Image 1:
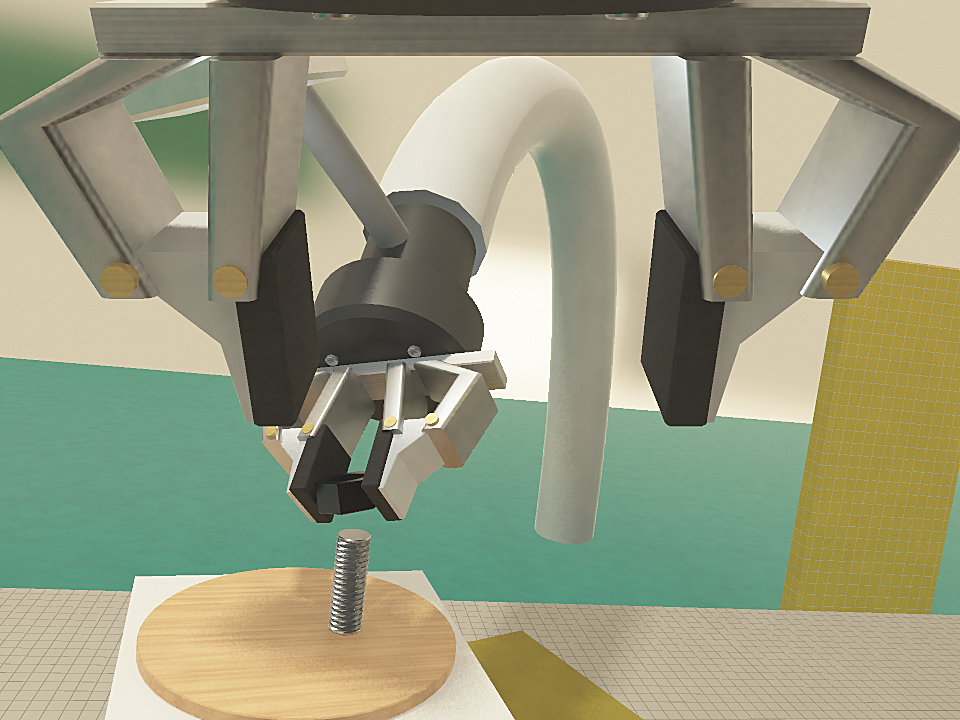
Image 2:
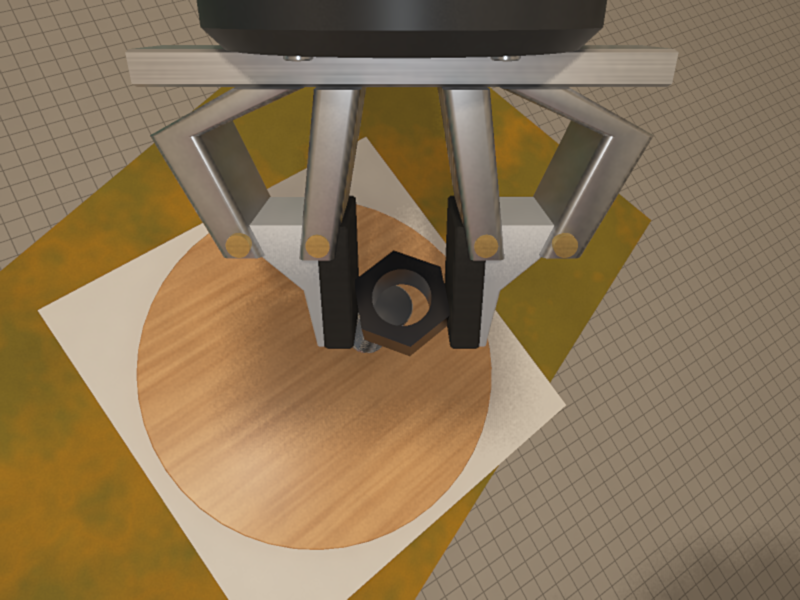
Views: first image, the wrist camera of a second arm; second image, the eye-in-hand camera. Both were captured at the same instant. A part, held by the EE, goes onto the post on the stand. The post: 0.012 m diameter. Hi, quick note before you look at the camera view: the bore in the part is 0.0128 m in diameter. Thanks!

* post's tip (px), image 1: [354, 534]
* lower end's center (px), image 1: [351, 507]
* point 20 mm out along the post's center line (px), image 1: [360, 478]
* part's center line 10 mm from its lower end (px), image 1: [348, 478]
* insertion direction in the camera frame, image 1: [-0.12, 0.99, 0.13]
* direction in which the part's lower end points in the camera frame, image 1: [0.11, 0.99, 0.04]
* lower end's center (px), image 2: [401, 310]
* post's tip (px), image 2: [391, 305]
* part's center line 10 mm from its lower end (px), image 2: [401, 297]
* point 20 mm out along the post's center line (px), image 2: [411, 280]
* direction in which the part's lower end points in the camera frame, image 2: [0.00, 0.29, 0.96]
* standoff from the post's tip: 10.9 mm
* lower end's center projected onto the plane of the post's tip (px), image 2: [391, 321]
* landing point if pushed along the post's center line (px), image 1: [348, 538]

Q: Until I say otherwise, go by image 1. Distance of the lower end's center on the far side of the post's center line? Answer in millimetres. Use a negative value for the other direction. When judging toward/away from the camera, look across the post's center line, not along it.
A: -3.9

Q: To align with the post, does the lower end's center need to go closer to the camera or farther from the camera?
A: farther

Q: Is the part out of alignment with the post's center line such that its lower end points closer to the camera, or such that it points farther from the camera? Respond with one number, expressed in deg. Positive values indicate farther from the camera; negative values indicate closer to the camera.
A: -7

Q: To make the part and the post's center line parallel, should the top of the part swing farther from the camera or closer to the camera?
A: closer

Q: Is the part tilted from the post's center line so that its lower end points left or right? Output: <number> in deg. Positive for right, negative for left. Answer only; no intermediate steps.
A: 12

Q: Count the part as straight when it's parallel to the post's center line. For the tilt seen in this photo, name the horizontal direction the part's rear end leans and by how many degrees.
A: Left, 12°
